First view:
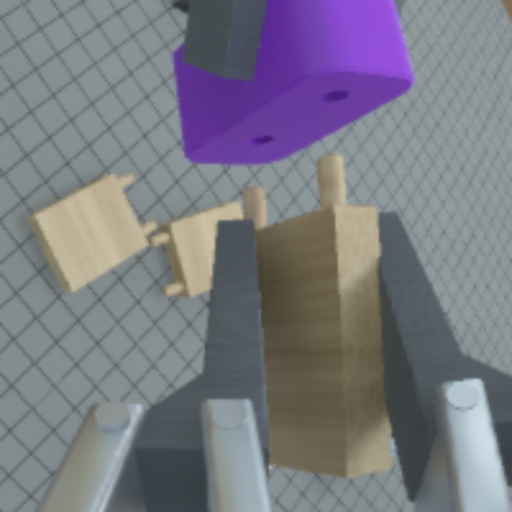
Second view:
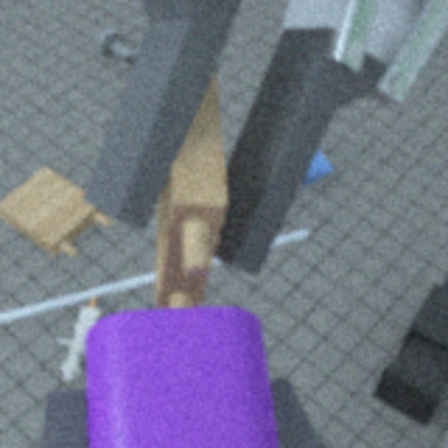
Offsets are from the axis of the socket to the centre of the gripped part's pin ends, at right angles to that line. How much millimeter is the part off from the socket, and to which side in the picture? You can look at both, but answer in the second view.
4 mm to the right

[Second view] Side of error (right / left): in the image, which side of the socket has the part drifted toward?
Right

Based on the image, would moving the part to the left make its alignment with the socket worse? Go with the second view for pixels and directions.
No

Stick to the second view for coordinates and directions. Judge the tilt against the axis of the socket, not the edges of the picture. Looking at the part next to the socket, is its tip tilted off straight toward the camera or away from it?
Its tip is tilted off toward the camera.

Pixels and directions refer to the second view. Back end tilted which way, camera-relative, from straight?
Away from the camera.

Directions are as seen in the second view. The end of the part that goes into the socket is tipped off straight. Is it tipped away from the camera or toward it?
toward

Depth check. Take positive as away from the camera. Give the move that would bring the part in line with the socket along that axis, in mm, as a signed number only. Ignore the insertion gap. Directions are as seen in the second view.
-1

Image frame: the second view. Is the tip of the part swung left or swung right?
It's swung left.

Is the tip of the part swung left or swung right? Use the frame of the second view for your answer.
It's swung left.

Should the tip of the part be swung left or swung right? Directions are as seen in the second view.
It should be swung right.
